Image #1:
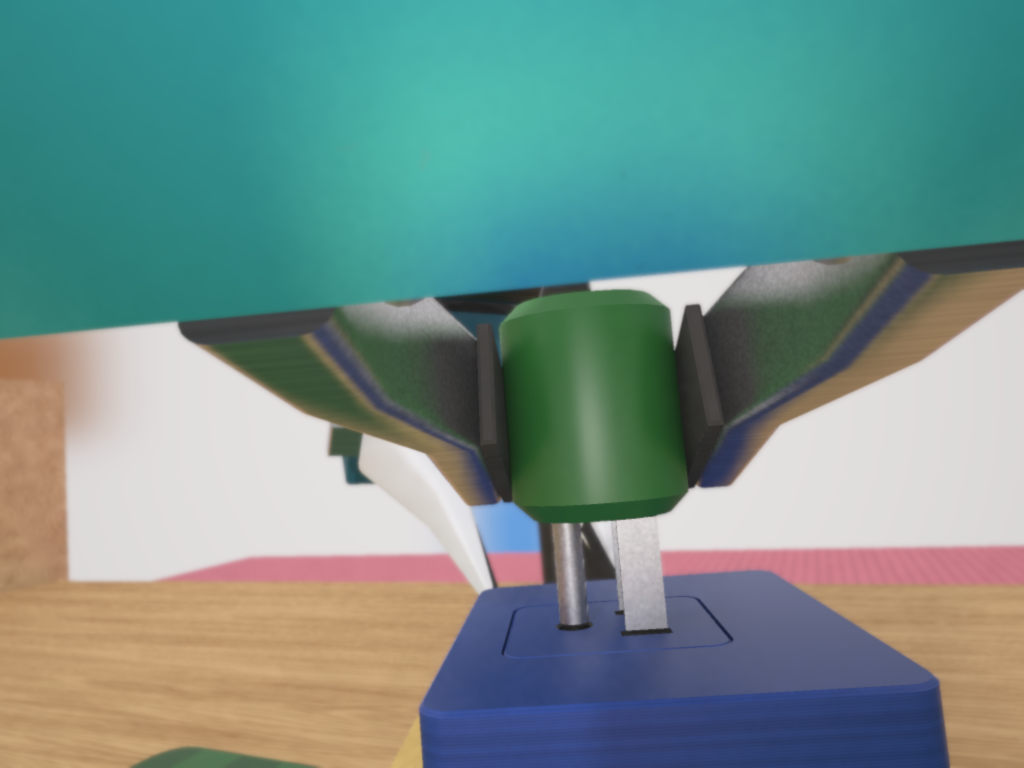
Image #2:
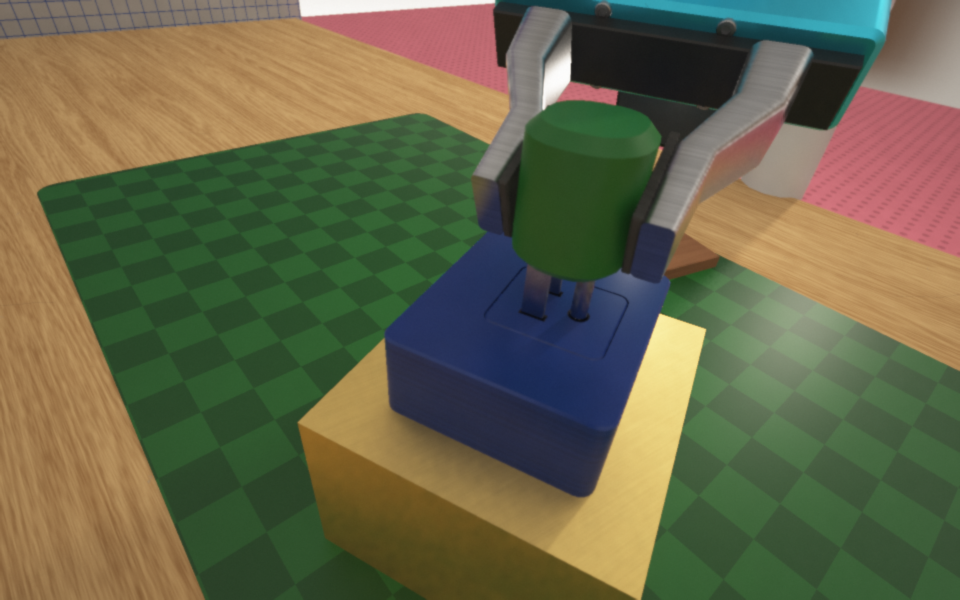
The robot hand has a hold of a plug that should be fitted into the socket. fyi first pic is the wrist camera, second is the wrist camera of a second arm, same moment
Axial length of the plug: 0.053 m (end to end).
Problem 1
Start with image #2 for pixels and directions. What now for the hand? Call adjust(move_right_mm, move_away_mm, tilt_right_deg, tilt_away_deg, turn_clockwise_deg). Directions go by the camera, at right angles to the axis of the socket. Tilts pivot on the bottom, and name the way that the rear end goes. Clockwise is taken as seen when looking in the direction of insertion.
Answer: adjust(0.1, 0.2, 0, 0, 0)
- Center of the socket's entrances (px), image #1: (610, 623)
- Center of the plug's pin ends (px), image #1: (610, 621)
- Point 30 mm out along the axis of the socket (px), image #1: (593, 440)
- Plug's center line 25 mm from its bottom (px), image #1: (596, 468)
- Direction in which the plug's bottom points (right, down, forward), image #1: [0.08, 0.99, -0.08]
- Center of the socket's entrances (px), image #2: (558, 308)
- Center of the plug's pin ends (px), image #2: (558, 307)
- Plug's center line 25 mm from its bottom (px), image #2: (573, 229)
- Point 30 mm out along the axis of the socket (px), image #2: (577, 211)
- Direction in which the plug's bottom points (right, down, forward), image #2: [-0.06, 0.79, 0.61]
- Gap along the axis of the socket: 0.2 mm
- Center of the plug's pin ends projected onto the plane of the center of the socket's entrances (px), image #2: (558, 308)
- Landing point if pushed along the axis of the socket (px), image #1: (610, 622)

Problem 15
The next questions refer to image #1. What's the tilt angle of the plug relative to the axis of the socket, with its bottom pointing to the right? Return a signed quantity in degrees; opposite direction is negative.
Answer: 0
